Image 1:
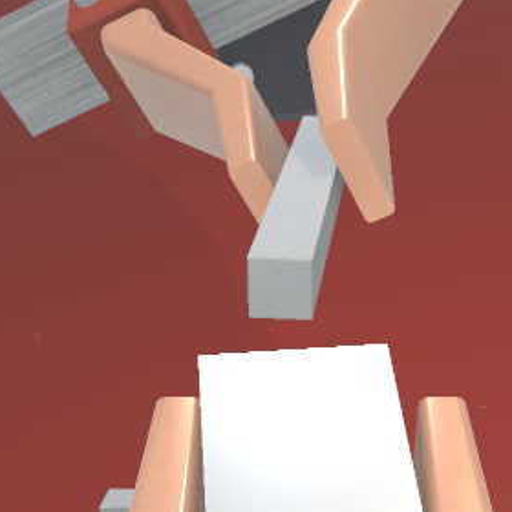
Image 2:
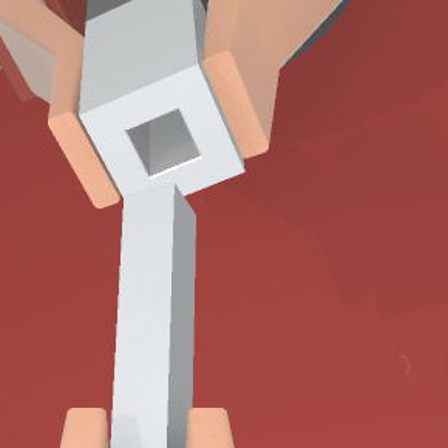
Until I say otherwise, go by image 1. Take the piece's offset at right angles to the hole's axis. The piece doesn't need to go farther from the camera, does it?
Yes, it does.
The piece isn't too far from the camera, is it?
No, it isn't.
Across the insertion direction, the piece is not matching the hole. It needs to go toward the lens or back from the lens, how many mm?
Back from the lens, 1.9 mm.
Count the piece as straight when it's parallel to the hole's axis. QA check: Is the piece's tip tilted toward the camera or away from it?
The tip is tilted 18° toward the camera.
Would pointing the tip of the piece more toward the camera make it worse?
Yes
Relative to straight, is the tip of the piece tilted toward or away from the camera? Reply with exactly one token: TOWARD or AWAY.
TOWARD
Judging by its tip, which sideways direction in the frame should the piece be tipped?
Right
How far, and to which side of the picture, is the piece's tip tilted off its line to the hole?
9° to the left
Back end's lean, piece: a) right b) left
a
